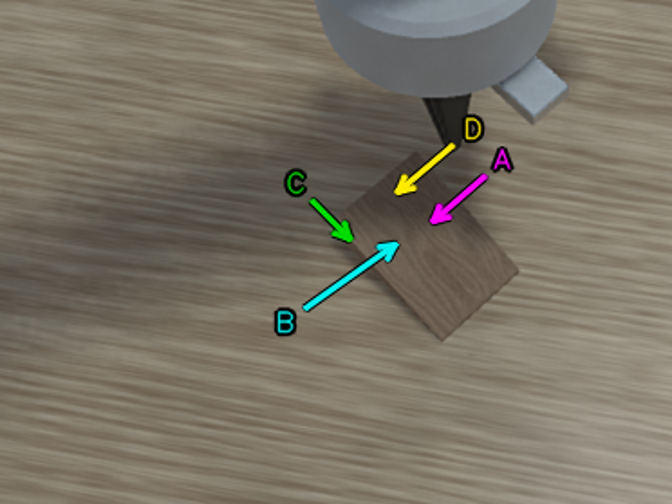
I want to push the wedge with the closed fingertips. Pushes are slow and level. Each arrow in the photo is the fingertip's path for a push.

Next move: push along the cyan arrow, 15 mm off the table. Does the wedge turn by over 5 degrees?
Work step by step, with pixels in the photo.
The push goes from (306, 307) to (395, 244).
In the photo, it goes mostly right.
The center of mass is at (416, 237). Projected to the push's height, it's at (414, 230).
The push's line passes through the center of mass.
Pushing right, through the center of mass, slides it with almost no turn.
Answer: No.
